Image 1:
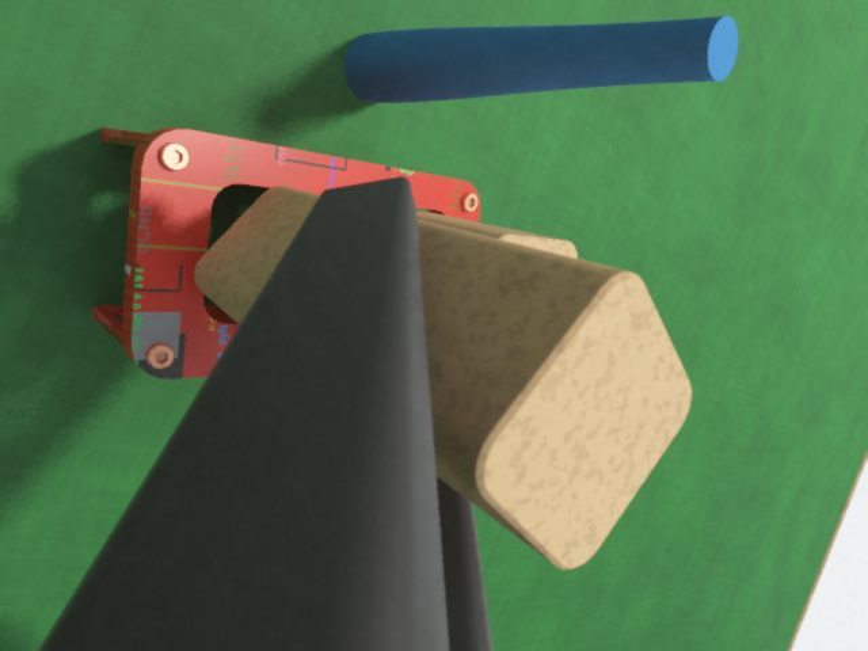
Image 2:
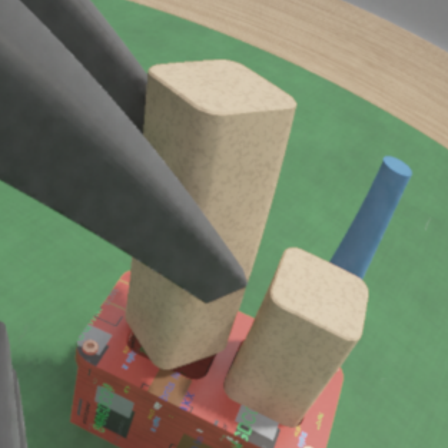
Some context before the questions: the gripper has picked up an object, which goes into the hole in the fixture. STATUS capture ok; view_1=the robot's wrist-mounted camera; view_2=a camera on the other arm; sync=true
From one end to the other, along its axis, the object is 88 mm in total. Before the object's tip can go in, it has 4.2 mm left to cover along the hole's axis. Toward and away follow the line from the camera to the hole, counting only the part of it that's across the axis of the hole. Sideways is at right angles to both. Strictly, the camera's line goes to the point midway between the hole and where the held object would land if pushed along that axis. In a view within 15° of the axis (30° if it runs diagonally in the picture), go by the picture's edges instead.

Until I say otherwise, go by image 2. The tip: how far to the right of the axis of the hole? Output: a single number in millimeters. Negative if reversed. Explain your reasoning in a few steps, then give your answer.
Tip at x=175, y=330, hole at x=177, y=335
Gap along the axis ≈ 4.2 mm
Pushed straight in, it lands at x=173, y=338
Its miss has a component of 3.3 px to the left
Scale that way ≈ 2.88 px/mm
Offset = 3.3 / 2.88 = 1.1 mm
So: -1.1
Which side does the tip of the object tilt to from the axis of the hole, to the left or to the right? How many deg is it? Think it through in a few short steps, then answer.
Tip at x=175, y=330
50 mm back along its center line: x=201, y=209
If it were straight, that would be at x=211, y=213
The difference has a component of 11.3 px to the left
At about 3.63 px/mm, that's 11.3 / 3.63 = 3.1 mm
Its back end leans asin(3.1 / 50) = 4° that way, so its tip points to the right
So: right, 4°
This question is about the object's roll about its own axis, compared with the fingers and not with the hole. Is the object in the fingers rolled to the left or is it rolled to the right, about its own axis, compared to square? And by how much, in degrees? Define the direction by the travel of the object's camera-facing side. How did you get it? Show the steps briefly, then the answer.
Across its tip, its midline runs from x=140, y=341 to x=208, y=319
Square in the fingers, that would run from x=136, y=331 to x=213, y=329
So it's rolled about 19° to the right
So: right, 19°
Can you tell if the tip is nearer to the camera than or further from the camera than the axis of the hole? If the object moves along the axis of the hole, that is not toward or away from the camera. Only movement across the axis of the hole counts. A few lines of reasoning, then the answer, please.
Image 2: tip at x=175, y=330, hole at x=177, y=335
Image 1: tip at x=278, y=270, hole at x=274, y=257
Let g be the gap along the axis, d the offset away from image 2's camera, and s the offset to the right in image 2
s ≈ -1.2 mm
In image 2 it looks 1.5 mm out along the axis: 0.67 g + 0.74 d = 1.5
In image 1 it looks 2.1 mm across the axis (down is positive): -0.91 d - 0.41 s = 2.1
Solving: g = 4.2 mm, d = -1.8 mm
So: nearer
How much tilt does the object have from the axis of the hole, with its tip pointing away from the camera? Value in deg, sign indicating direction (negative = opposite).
0
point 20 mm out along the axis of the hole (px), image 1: x=320, y=276
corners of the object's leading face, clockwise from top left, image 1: x=279, y=179, x=356, y=265, x=277, y=354, x=186, y=275
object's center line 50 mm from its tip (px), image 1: x=408, y=335
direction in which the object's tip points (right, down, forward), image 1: [-0.60, -0.27, 0.76]
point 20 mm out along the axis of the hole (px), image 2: x=190, y=295
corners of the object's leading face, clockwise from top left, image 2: x=122, y=313, x=189, y=293, x=229, y=348, x=159, y=372
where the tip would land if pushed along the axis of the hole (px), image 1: x=269, y=266
